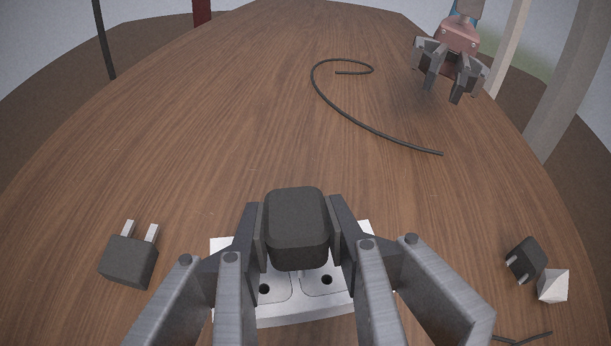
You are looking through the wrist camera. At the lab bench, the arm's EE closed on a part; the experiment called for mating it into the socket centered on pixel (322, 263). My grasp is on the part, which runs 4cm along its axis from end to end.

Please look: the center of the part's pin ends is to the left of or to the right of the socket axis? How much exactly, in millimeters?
12.6 mm left
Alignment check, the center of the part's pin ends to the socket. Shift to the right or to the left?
Right
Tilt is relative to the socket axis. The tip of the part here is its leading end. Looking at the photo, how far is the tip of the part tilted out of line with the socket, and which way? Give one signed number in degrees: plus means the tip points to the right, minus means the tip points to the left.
7°
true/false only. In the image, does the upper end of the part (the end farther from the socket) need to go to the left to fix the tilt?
false
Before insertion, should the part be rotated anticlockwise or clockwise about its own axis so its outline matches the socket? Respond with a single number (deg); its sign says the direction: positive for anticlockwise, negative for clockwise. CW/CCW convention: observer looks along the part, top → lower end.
6
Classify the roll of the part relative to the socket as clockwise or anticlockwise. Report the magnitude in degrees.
6° clockwise
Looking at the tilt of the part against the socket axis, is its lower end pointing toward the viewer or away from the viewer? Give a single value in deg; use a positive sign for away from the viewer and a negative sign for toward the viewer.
-2
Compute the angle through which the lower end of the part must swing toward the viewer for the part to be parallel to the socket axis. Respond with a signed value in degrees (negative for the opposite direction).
-2
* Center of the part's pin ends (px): [299, 259]
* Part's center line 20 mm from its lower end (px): [297, 238]
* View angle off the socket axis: 26°
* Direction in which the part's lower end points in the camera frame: [0.04, 0.74, 0.67]
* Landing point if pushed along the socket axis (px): [299, 262]
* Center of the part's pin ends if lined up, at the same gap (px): [323, 260]
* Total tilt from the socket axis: 7°
